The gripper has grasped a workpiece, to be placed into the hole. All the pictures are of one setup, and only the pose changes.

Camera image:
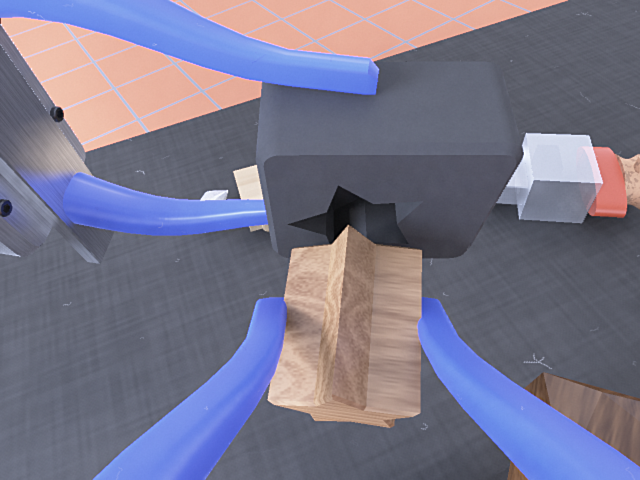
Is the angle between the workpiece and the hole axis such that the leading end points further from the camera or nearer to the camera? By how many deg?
Further, 1°
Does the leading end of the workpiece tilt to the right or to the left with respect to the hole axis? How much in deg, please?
Right, 7°
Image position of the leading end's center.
[357, 256]
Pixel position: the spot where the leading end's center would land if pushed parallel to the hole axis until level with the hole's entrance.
[356, 236]
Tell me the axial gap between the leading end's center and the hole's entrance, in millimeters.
5.8 mm

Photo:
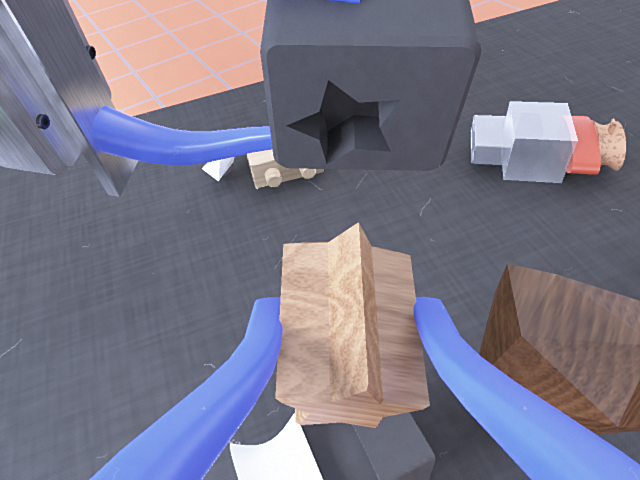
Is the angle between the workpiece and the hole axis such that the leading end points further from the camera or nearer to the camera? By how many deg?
Further, 3°
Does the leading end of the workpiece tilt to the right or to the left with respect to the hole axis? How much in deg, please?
Left, 2°
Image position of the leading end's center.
[343, 258]
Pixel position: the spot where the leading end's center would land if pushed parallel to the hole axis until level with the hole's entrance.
[343, 140]
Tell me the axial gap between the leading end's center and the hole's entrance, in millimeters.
39.4 mm

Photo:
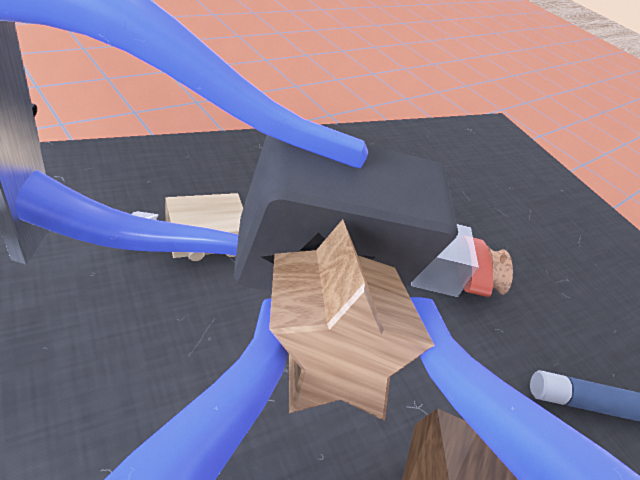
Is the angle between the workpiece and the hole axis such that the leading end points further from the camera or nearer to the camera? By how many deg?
Further, 35°
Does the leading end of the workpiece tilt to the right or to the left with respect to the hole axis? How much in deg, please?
Left, 4°
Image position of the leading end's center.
[332, 277]
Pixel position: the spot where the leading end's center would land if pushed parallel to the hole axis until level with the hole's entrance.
[331, 246]
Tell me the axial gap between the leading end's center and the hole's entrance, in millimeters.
9.6 mm
